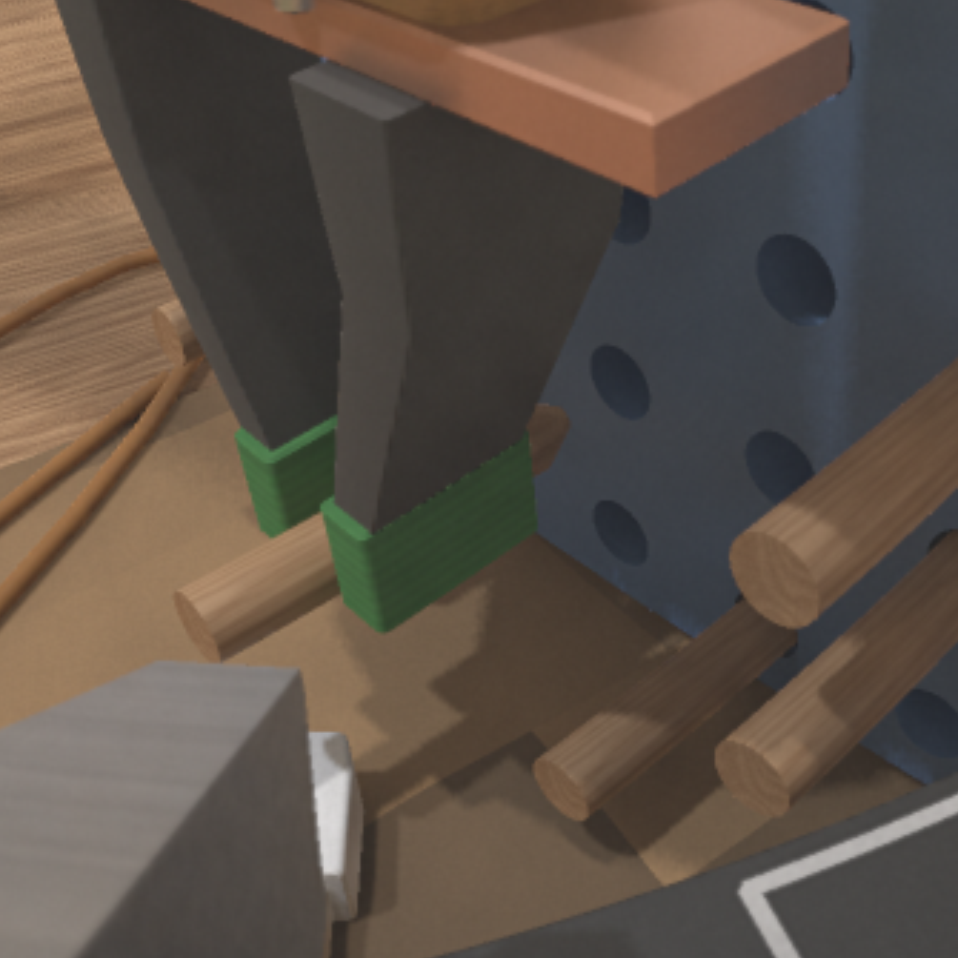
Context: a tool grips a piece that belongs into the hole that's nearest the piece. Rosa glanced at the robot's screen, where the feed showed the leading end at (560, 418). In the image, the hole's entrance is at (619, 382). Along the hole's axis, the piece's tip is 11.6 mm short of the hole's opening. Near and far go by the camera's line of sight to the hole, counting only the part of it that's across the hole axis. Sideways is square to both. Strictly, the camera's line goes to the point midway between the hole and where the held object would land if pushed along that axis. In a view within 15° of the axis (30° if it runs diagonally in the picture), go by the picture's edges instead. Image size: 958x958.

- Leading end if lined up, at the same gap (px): (560, 419)
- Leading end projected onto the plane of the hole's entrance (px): (619, 382)
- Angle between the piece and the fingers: 87 degrees
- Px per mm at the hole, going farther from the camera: 4.1
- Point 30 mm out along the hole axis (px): (456, 481)
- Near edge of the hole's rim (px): (640, 369)
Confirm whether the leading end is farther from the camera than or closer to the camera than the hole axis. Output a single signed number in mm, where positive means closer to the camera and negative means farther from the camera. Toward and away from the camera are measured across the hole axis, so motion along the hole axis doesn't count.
0
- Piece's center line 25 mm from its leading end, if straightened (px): (416, 504)
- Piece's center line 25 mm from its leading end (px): (416, 503)
